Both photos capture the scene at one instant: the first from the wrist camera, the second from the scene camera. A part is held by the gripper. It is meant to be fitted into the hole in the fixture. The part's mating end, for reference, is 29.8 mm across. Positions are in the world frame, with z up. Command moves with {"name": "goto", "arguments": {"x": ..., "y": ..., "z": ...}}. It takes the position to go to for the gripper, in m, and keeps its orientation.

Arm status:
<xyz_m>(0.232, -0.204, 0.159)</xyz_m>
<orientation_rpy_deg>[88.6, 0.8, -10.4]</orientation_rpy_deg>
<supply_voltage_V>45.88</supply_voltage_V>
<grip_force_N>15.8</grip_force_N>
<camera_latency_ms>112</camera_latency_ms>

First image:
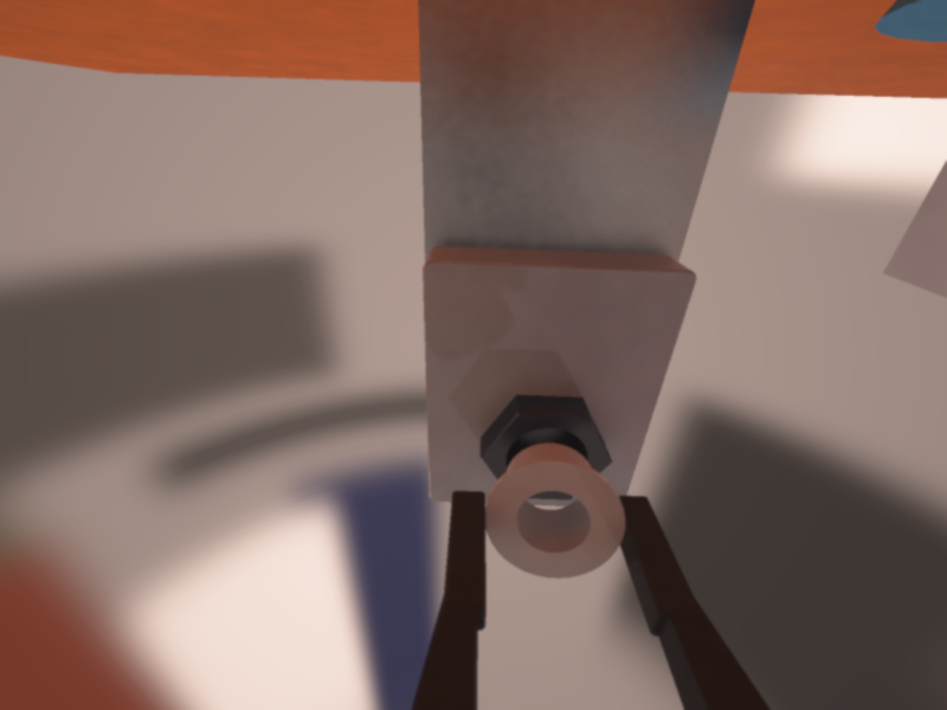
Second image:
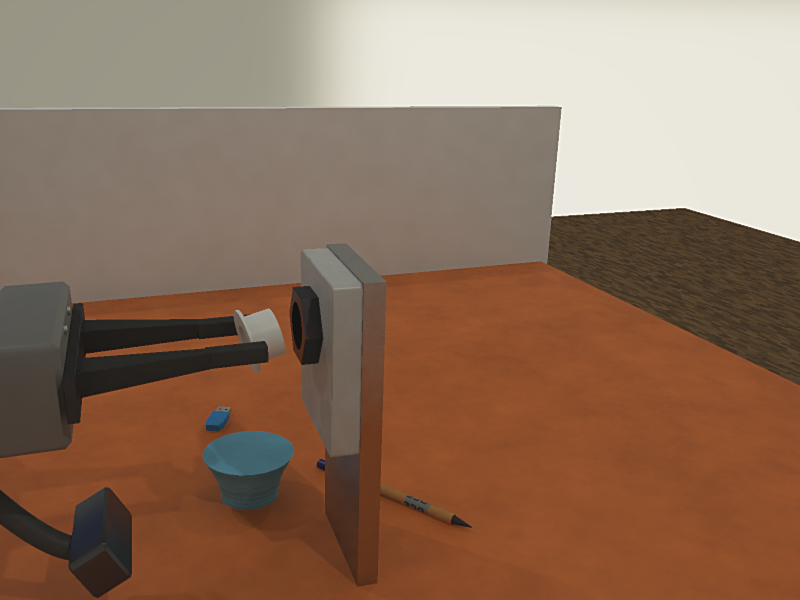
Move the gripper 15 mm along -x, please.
{"name": "goto", "arguments": {"x": 0.217, "y": -0.204, "z": 0.159}}
